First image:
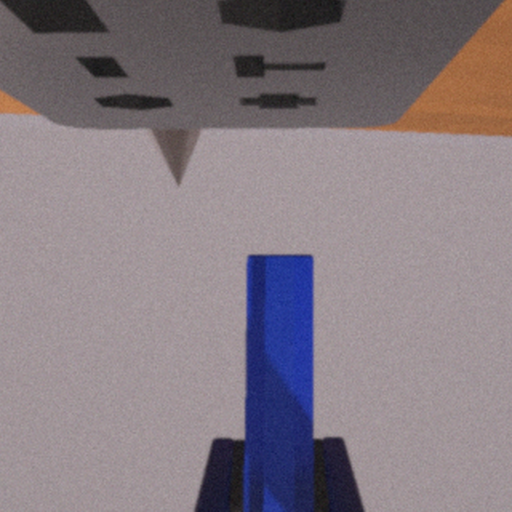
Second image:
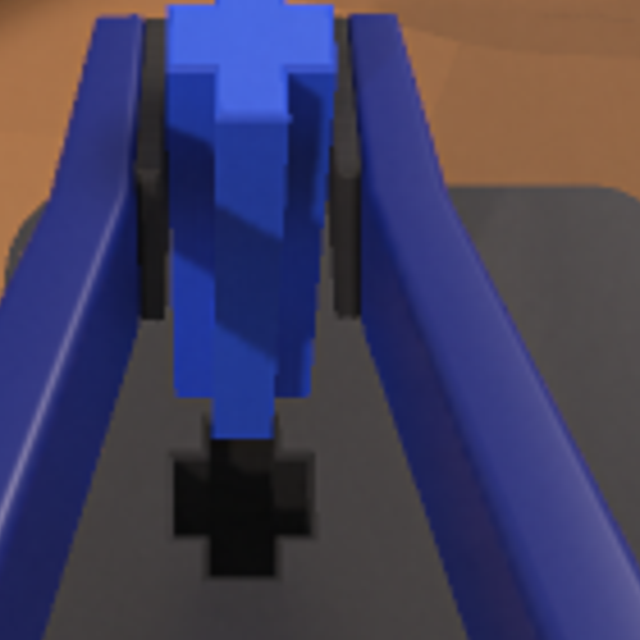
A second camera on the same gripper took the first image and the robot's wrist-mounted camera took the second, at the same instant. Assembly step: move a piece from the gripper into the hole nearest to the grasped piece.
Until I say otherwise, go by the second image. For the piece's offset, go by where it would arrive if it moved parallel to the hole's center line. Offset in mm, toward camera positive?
-0.9 mm

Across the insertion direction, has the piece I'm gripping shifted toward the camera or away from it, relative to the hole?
It has shifted away from the camera.

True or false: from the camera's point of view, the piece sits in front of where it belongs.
False
